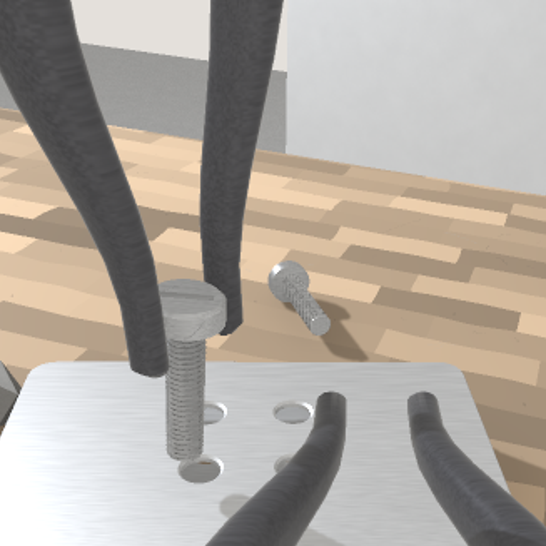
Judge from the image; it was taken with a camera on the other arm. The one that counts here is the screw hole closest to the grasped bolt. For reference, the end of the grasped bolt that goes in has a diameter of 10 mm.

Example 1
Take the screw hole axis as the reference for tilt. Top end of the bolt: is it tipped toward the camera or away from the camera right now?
toward
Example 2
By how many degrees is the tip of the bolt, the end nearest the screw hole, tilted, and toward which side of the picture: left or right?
4° to the left
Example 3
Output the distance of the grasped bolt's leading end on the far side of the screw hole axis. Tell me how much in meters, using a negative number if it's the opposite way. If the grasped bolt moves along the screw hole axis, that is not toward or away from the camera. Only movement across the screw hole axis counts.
-0.004
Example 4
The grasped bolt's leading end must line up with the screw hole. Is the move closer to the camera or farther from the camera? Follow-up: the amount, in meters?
0.004 m farther
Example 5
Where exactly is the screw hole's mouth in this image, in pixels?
[200, 468]
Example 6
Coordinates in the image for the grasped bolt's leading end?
[184, 450]
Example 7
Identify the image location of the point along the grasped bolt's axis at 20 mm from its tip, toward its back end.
[185, 391]
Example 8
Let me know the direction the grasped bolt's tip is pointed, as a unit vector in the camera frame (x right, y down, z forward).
[-0.14, 0.80, 0.58]
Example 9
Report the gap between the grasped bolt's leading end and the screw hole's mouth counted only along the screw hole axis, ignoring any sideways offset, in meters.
0.010
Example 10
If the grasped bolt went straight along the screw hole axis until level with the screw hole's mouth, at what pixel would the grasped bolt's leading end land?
[187, 479]
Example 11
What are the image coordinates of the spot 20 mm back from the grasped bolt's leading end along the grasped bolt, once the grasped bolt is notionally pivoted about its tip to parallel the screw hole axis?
[180, 390]
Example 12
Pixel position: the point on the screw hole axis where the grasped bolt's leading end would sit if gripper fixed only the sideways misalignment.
[198, 440]
